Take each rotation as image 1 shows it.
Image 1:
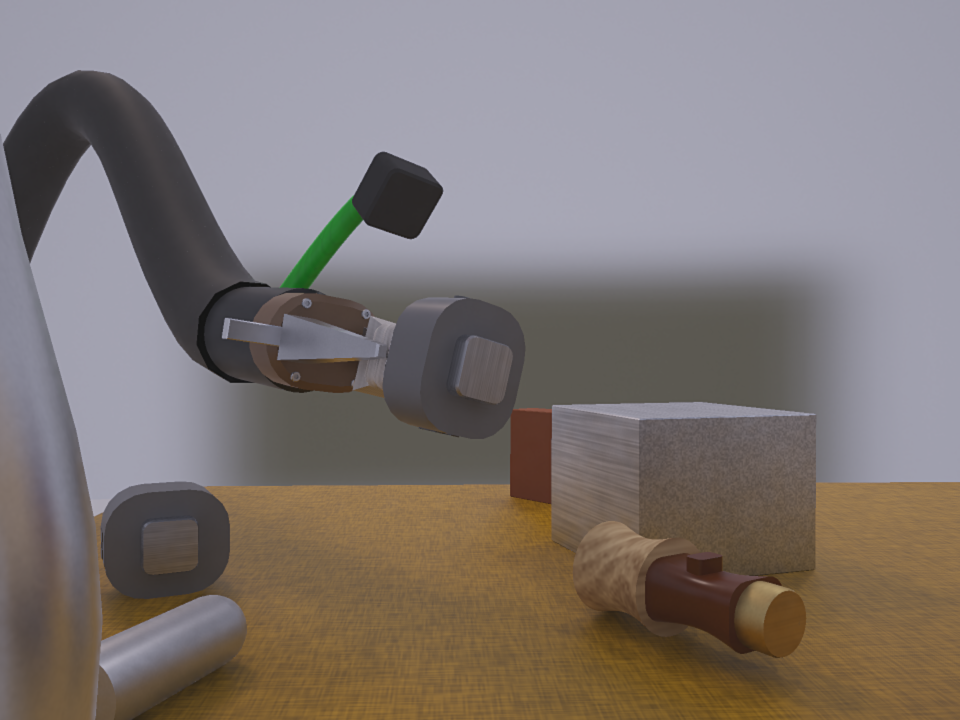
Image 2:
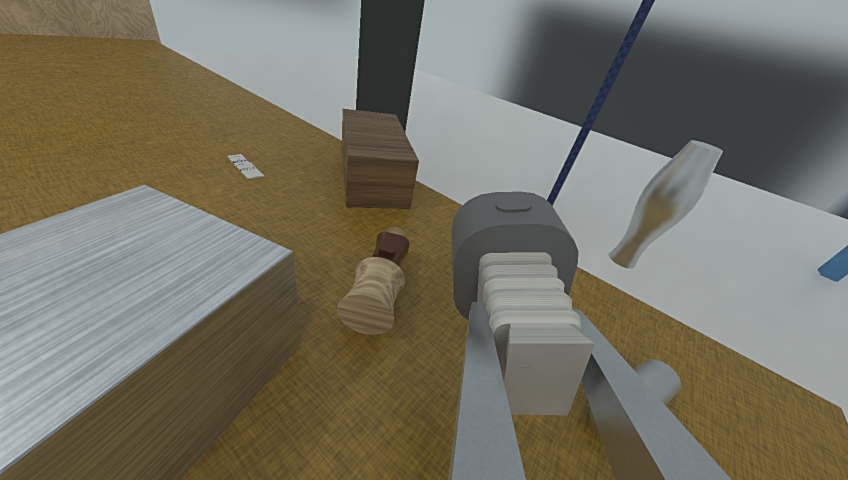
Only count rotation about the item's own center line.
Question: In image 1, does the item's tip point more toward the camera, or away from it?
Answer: Toward
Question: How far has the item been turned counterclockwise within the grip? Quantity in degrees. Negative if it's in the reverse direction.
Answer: -6.0
